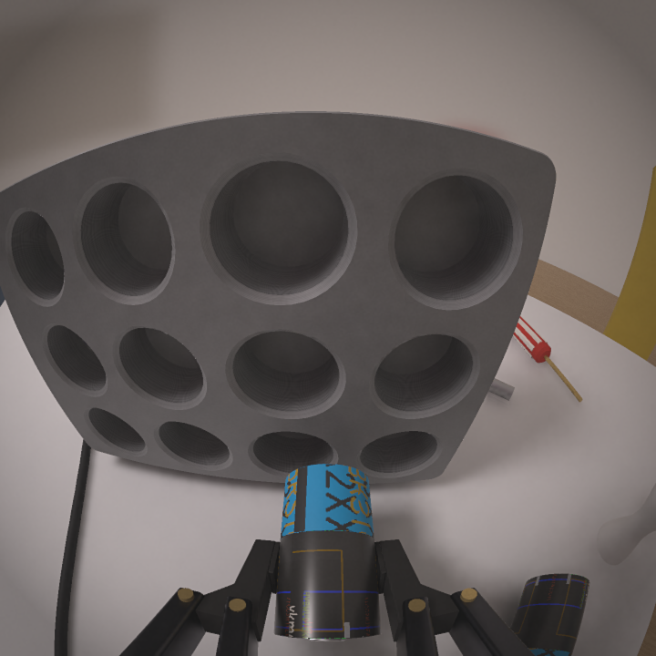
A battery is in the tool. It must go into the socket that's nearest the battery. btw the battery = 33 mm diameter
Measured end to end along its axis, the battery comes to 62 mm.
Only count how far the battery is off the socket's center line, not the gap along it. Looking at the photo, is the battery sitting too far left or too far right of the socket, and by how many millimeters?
Too far right, 14.5 mm
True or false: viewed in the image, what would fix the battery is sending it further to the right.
False
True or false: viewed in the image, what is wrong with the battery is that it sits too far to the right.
True
